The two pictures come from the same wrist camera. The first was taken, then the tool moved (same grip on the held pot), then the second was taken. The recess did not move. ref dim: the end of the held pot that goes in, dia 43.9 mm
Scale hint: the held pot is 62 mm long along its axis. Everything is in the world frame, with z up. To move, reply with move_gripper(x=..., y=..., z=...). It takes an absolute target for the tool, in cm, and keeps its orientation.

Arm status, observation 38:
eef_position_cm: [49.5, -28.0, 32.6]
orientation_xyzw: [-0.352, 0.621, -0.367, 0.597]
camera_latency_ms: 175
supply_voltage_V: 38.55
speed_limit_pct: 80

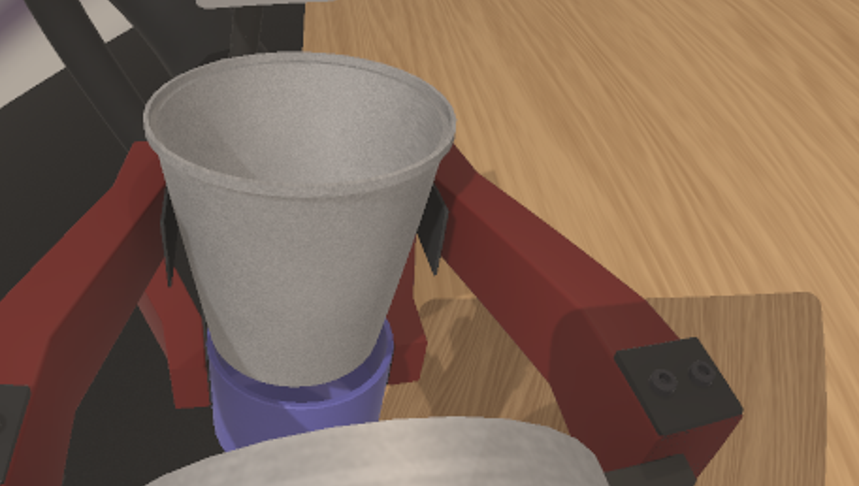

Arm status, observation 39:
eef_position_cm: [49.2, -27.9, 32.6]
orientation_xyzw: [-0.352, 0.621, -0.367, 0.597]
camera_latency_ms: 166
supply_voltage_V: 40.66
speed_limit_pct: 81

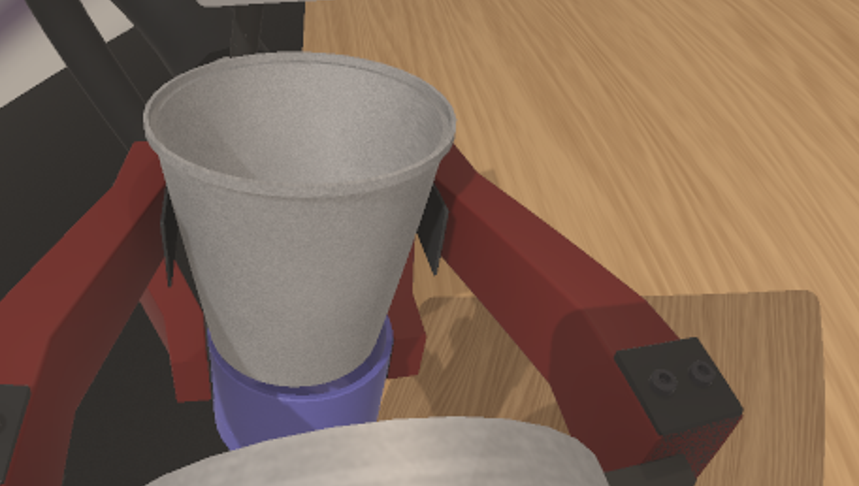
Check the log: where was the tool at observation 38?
[49.5, -28.0, 32.6]
